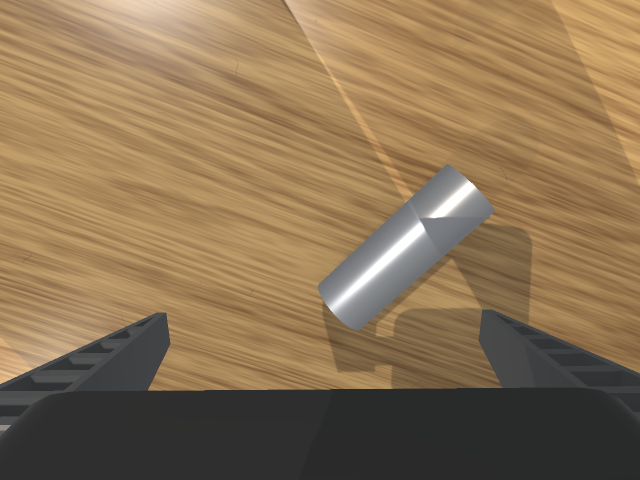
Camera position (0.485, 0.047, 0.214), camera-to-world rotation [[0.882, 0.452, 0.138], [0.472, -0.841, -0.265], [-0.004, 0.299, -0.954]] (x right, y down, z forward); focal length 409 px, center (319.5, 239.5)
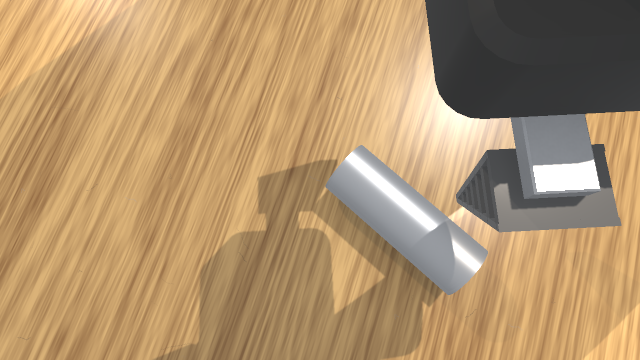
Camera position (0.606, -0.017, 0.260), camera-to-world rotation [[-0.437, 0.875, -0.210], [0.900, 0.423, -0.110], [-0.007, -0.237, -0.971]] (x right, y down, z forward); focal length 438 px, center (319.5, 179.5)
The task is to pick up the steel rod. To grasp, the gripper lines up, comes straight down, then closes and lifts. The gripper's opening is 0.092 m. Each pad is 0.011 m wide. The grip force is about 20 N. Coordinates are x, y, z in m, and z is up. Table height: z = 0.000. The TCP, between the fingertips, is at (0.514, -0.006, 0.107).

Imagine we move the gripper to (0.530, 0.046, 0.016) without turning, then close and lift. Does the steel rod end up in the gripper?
No

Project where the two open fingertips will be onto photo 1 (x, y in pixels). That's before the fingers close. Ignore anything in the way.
(308, 161) and (500, 159)

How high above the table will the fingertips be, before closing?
0.016 m

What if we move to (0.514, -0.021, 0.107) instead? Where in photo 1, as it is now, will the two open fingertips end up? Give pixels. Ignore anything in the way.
(150, 366) and (452, 363)

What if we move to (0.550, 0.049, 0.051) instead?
(352, 189) and (581, 186)

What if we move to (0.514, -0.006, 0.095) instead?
(181, 310) and (467, 307)
